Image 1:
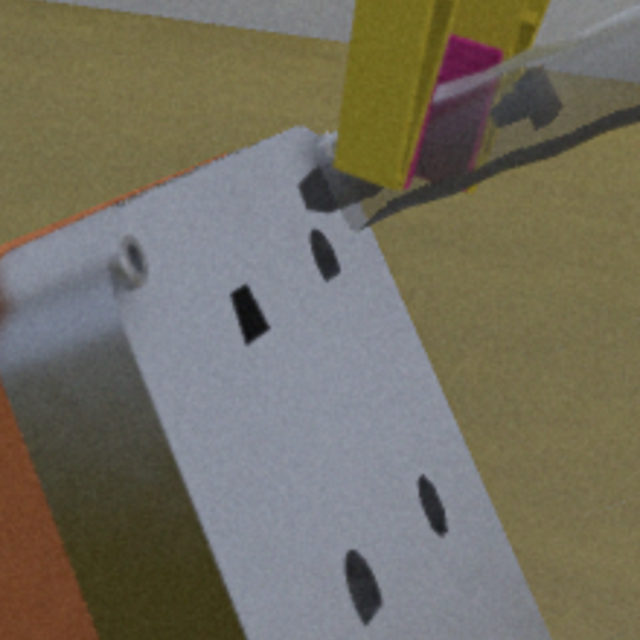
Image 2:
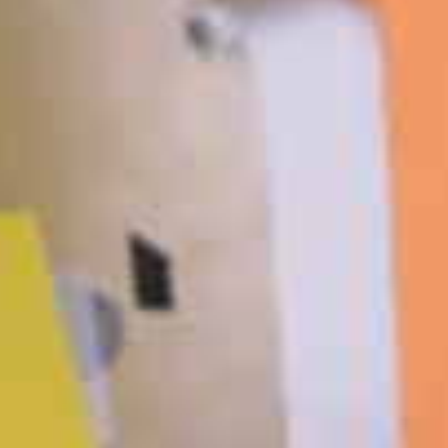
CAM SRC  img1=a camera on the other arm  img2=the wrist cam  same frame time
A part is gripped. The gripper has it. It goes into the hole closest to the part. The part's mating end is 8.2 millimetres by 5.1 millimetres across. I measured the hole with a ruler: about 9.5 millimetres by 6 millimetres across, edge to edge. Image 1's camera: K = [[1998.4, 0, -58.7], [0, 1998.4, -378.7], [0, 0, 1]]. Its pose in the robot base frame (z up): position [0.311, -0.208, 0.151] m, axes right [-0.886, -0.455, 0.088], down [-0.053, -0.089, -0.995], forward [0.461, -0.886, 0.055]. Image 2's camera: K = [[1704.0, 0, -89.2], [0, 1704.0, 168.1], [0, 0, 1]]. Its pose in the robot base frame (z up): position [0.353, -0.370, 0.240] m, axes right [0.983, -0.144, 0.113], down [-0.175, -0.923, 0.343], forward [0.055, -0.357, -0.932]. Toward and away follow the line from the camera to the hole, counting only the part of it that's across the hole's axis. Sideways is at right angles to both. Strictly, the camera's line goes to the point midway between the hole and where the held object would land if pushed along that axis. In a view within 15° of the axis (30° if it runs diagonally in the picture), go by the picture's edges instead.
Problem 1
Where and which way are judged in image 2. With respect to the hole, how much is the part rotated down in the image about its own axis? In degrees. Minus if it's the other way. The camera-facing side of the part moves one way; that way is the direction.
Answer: -3
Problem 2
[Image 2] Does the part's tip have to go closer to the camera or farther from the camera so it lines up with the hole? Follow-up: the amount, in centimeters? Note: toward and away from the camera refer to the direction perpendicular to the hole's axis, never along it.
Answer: Farther, 1.12 cm
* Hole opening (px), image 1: (248, 312)
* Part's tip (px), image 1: (306, 193)
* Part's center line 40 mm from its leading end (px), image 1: (627, 67)
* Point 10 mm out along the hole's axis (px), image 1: (321, 285)
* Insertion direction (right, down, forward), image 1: [-0.81, 0.45, 0.37]
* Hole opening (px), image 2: (151, 277)
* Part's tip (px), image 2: (113, 319)
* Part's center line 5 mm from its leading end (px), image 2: (72, 339)
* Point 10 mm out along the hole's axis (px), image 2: (78, 313)
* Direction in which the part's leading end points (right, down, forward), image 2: [0.79, -0.32, 0.51]
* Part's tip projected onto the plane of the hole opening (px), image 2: (223, 263)
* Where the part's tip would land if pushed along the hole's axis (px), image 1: (200, 235)
